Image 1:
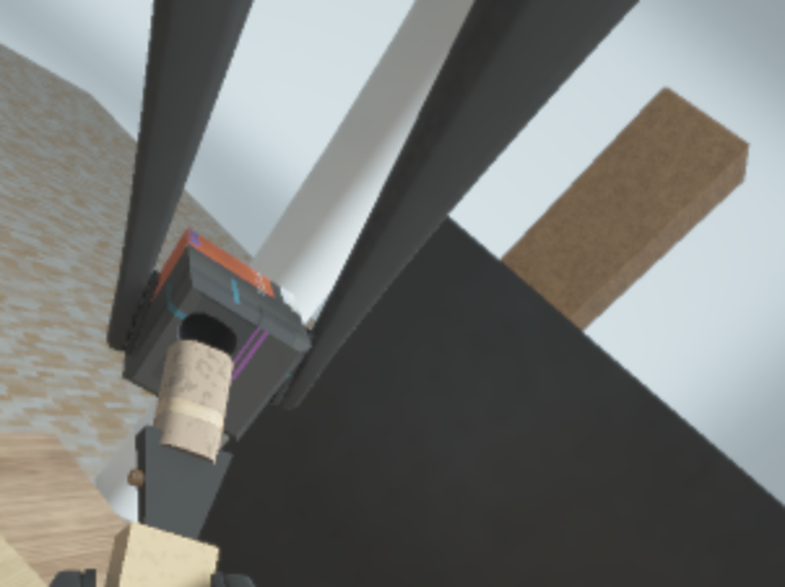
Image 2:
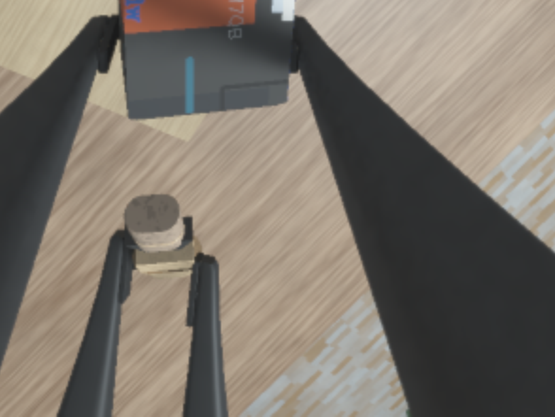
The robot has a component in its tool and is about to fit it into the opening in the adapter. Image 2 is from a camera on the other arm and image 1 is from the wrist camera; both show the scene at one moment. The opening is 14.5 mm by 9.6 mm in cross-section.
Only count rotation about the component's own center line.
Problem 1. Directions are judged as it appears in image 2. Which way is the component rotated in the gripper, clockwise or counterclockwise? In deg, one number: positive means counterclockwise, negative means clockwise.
21.0
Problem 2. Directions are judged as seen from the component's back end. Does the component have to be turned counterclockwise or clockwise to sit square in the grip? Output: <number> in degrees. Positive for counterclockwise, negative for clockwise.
21.0
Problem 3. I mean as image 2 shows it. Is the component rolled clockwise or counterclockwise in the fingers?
counterclockwise
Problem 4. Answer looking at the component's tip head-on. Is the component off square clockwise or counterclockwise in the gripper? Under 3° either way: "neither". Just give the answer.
counterclockwise
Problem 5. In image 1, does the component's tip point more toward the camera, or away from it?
away
